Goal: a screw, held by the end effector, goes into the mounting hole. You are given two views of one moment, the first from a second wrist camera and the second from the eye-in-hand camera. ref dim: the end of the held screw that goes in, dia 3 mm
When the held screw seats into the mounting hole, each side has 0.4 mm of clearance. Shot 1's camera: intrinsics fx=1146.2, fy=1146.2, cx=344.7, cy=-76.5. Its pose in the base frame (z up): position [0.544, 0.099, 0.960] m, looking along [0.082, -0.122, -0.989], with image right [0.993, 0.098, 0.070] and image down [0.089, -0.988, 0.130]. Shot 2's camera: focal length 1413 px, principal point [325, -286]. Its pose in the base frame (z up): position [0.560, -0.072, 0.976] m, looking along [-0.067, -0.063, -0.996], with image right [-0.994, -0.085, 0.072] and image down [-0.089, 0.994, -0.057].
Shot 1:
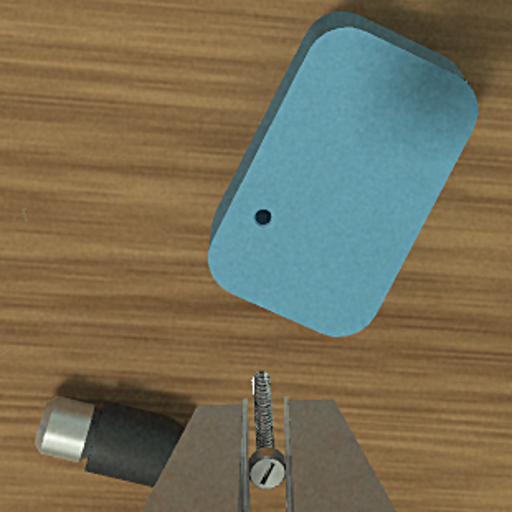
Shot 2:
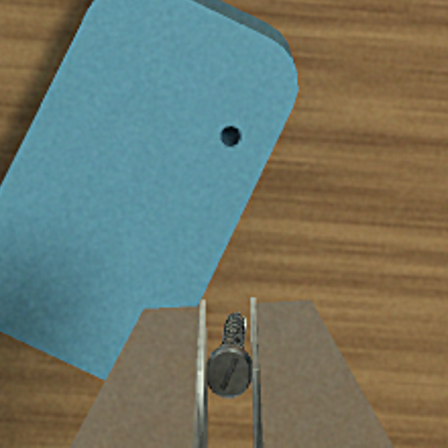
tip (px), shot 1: [260, 377]
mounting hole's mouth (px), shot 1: [263, 217]
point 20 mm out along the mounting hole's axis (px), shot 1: [263, 251]
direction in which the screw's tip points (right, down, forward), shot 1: [-0.11, -0.23, 0.97]
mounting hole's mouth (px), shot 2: [230, 137]
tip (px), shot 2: [235, 323]
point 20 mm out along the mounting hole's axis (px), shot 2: [230, 163]
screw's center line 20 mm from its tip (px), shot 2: [229, 366]
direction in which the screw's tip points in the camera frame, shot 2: [-0.03, 0.16, 0.99]
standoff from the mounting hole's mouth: 83.5 mm
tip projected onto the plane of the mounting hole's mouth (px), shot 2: [232, 164]
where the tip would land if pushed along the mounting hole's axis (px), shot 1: [261, 196]
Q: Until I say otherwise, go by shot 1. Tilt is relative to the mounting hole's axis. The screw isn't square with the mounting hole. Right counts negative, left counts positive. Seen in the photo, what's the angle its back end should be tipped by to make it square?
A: 2.6°
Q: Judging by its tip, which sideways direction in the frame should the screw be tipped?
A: Right
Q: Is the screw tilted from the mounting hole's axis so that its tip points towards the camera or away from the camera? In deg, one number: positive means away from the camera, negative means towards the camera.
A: -6.0
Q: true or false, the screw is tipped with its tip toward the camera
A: true
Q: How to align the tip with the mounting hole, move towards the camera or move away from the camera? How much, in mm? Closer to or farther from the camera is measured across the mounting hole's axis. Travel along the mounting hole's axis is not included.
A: away, 5.3 mm
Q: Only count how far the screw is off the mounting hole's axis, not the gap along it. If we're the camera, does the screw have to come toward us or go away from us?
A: away from us
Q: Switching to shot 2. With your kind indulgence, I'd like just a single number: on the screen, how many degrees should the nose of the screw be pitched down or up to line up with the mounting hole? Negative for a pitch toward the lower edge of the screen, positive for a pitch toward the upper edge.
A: +6.0°
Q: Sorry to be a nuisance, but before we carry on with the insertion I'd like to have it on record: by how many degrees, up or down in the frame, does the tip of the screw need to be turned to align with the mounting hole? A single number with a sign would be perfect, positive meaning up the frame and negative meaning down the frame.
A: +6.0°
